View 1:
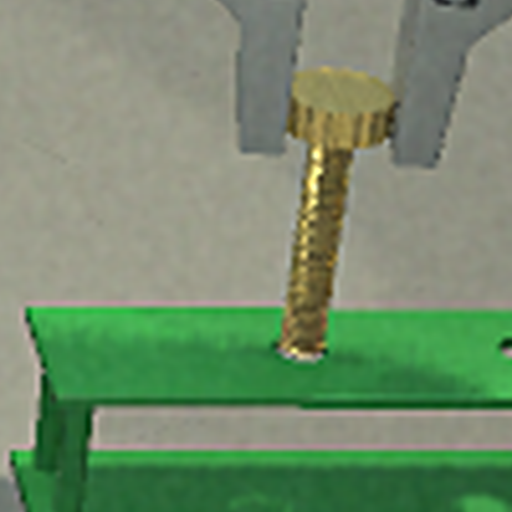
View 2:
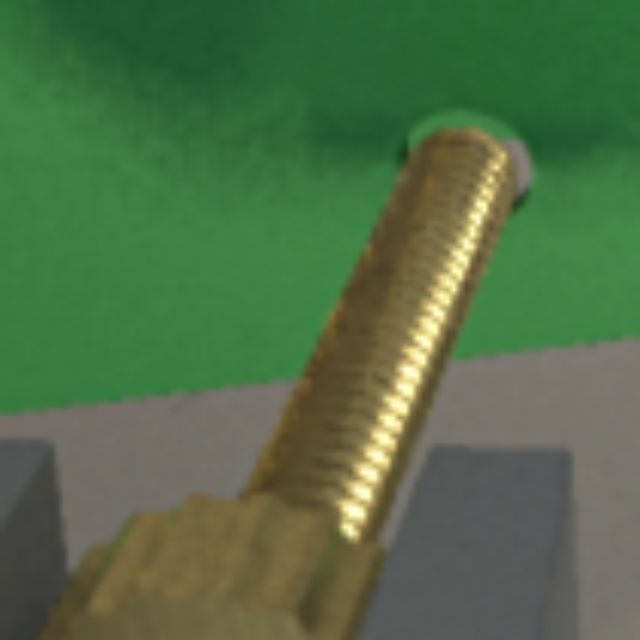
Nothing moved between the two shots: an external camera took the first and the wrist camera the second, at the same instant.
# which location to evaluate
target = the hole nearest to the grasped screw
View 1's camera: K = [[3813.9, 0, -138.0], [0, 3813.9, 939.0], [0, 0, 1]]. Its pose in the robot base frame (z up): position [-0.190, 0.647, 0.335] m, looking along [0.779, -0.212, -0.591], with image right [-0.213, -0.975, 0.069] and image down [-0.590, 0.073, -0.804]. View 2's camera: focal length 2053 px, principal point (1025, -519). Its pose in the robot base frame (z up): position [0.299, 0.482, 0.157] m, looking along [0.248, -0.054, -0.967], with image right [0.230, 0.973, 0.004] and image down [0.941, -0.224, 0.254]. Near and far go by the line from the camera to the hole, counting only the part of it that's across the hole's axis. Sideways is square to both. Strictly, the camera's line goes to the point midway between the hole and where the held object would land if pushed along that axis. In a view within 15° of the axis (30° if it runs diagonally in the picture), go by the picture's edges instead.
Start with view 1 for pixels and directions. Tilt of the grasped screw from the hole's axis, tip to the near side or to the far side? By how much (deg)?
0 degrees

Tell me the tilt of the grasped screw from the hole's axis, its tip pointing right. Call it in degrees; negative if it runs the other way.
0

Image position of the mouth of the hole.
(300, 348)

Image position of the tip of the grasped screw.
(301, 346)

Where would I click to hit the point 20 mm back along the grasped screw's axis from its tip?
(317, 241)

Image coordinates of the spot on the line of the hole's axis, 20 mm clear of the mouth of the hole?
(316, 243)

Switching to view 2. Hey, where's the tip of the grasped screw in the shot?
(464, 173)

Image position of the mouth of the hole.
(465, 170)

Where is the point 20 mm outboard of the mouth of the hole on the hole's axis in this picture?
(378, 362)

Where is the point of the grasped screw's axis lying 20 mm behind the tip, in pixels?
(377, 367)

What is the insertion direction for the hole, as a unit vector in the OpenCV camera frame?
[0.00, -0.25, 0.97]

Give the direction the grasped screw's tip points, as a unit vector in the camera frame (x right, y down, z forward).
[0.00, -0.25, 0.97]

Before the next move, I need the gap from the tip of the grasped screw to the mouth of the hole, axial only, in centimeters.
0.02

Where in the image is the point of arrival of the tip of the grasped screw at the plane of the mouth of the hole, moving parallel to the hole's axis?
(464, 172)

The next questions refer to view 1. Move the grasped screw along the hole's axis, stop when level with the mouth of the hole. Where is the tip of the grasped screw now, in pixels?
(300, 347)
